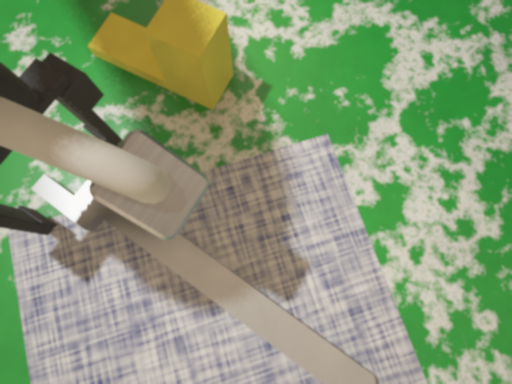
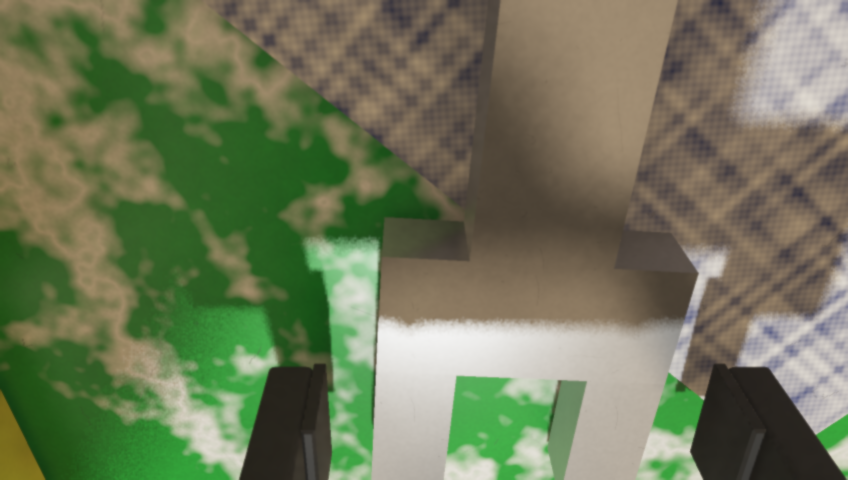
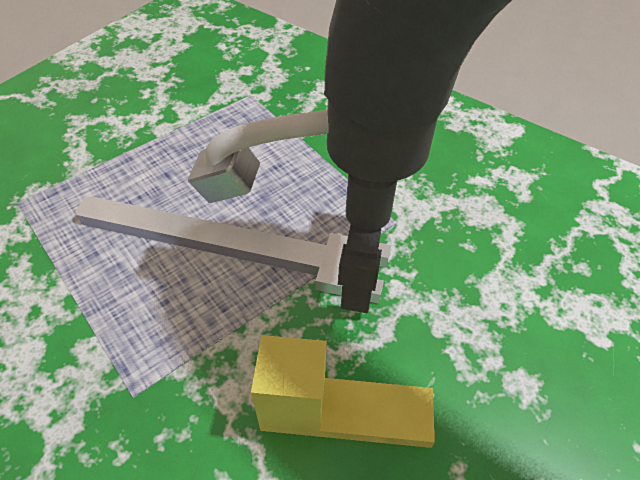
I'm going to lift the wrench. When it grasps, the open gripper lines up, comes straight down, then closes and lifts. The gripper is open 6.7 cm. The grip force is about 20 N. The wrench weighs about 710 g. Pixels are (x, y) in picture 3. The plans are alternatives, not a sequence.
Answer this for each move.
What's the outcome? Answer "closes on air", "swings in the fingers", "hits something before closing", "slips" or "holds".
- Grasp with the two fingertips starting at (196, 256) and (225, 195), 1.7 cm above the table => closes on air
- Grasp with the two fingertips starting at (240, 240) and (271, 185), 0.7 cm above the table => hits something before closing
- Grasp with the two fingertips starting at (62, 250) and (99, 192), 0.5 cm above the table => swings in the fingers
